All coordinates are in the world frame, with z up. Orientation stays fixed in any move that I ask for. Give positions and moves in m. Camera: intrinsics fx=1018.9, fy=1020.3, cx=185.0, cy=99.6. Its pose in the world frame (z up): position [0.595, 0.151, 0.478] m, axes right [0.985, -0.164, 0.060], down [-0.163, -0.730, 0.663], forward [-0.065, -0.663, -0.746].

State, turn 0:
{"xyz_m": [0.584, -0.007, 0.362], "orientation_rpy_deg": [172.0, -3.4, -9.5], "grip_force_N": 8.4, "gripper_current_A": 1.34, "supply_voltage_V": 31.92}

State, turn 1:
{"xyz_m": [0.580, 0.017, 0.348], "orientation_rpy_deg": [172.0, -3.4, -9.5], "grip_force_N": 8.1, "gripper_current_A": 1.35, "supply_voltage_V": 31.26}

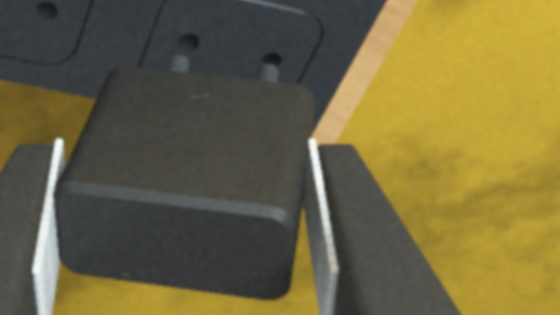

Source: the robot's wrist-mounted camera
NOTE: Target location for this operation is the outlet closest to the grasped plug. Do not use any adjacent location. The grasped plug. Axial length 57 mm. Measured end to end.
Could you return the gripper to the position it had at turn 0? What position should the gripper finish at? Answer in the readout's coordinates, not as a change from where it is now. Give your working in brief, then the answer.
Now at [0.580, 0.017, 0.348]
Move by [0.004, -0.024, 0.014]
x: 0.580 + 0.004 = 0.584
y: 0.017 - 0.024 = -0.007
z: 0.348 + 0.014 = 0.362
So: [0.584, -0.007, 0.362]
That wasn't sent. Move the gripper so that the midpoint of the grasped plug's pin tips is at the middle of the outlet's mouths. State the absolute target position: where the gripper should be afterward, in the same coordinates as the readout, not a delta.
[0.582, 0.016, 0.342]
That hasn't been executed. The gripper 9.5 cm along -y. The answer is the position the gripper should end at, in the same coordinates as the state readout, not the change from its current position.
[0.580, -0.078, 0.348]
